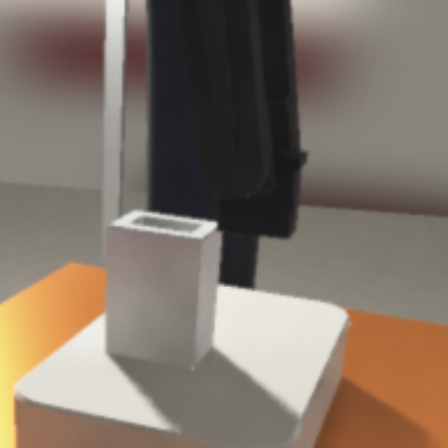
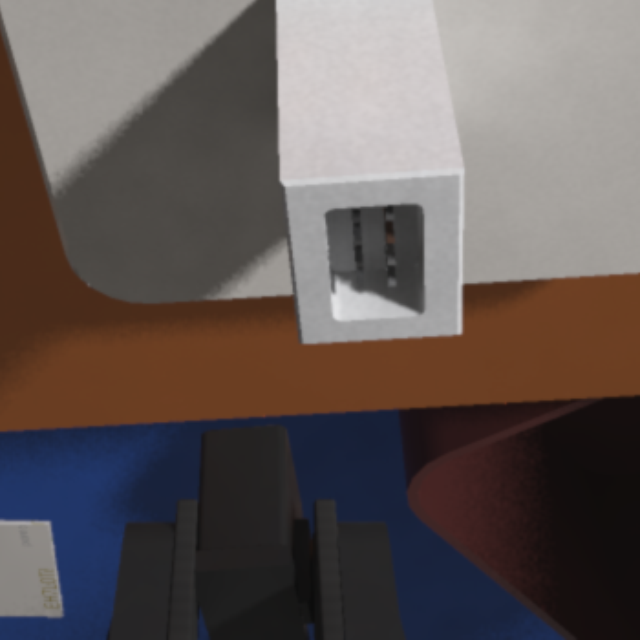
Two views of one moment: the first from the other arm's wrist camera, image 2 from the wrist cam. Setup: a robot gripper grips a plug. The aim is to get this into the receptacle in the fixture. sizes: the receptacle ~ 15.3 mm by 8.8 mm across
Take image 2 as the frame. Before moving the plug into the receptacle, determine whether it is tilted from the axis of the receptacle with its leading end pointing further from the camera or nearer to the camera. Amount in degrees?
Further, 2°
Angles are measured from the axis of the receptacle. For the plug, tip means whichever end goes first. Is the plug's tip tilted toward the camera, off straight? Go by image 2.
No.
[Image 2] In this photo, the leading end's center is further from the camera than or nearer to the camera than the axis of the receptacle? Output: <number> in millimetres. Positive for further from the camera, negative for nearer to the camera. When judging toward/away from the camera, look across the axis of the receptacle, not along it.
24.8
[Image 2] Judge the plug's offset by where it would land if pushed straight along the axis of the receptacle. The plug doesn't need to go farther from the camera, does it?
No, it doesn't.
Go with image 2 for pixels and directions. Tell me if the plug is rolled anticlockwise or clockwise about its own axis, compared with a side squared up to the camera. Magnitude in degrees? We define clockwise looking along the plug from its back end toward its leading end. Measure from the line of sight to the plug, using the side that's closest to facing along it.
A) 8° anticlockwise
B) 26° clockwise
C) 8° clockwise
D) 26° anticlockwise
A
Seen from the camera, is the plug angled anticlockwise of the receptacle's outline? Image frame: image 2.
Yes
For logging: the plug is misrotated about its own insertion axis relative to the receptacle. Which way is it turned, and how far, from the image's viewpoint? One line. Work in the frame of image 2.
counterclockwise 2 degrees
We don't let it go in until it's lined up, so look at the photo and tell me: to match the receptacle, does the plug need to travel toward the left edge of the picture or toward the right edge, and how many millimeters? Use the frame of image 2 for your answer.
Toward the right edge, 12.7 mm
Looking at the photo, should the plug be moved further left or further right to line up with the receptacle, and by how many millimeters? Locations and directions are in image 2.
Further right, 12.7 mm
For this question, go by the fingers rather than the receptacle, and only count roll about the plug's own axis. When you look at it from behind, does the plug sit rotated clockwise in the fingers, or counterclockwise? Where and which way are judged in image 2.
counterclockwise
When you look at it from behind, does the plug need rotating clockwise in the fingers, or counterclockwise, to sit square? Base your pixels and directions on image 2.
clockwise
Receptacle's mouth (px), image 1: (166, 223)
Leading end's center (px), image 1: (256, 231)
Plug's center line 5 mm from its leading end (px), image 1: (258, 206)
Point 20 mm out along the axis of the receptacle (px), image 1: (170, 132)
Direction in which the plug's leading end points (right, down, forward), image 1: [-0.03, 0.90, 0.43]
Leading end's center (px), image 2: (253, 470)
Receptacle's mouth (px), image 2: (376, 264)
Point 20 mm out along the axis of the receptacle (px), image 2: (395, 454)
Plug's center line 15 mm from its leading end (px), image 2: (252, 610)
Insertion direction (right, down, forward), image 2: [0.00, -0.64, 0.77]
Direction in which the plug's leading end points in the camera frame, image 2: [0.00, -0.61, 0.79]
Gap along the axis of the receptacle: 5.1 mm
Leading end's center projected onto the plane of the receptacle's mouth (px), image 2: (253, 428)
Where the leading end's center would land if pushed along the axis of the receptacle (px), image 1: (254, 255)
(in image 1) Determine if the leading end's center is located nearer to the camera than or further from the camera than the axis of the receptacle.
Nearer
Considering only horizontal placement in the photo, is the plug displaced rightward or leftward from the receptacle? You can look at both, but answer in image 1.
It's displaced rightward.
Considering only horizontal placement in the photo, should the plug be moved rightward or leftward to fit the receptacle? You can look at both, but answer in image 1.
It should be moved leftward.
